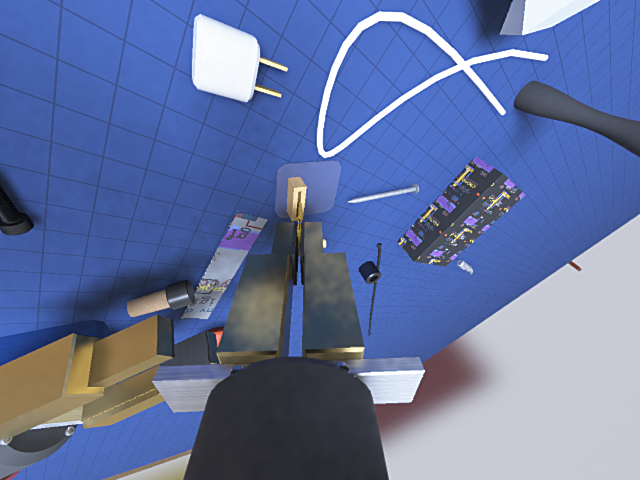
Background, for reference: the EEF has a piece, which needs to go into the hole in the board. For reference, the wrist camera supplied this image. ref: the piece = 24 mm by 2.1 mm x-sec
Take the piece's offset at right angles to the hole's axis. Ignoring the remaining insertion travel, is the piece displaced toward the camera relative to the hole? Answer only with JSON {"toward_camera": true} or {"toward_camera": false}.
{"toward_camera": false}

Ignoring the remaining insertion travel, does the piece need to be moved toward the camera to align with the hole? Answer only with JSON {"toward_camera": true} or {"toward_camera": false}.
{"toward_camera": true}

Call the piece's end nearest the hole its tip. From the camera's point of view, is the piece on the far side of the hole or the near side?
The far side

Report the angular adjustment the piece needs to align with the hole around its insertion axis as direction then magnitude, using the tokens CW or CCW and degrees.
CW 4.9

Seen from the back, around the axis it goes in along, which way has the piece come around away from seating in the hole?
Counterclockwise

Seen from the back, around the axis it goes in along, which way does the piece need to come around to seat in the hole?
Clockwise

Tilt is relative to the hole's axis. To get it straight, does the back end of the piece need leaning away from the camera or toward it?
Away from the camera

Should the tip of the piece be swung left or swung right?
It should be swung left.

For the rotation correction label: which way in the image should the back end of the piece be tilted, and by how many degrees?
Right, 17.3°

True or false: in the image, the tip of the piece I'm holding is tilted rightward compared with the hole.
True

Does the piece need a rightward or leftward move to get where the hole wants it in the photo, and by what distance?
Rightward, 2.9 mm

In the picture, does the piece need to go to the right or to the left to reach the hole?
It needs to go to the right.

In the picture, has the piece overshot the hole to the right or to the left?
It has overshot to the left.
